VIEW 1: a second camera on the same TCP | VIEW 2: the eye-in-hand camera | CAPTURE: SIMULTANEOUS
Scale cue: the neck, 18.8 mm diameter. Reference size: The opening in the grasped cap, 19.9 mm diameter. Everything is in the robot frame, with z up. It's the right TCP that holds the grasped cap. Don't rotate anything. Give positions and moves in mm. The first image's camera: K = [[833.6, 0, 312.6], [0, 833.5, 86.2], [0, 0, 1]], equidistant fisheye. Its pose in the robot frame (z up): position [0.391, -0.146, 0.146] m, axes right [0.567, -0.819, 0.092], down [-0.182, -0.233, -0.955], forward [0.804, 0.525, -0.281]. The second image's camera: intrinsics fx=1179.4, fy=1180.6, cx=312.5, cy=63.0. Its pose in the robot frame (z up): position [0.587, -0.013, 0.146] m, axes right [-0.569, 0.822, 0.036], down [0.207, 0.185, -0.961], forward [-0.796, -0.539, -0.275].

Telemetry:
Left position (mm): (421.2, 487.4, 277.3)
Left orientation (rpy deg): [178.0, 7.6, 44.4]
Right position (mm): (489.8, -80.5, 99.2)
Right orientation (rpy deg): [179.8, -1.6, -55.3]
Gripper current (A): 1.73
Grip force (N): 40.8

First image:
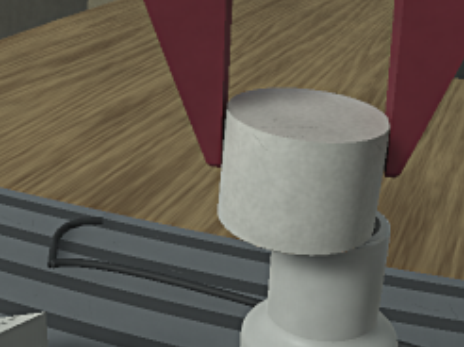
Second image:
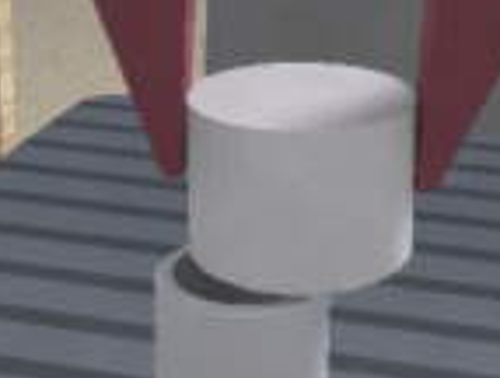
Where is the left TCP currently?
(421.2, 487.4, 277.3)
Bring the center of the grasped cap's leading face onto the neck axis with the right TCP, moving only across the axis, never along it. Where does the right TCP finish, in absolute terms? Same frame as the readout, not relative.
(496.4, -83.3, 99.2)
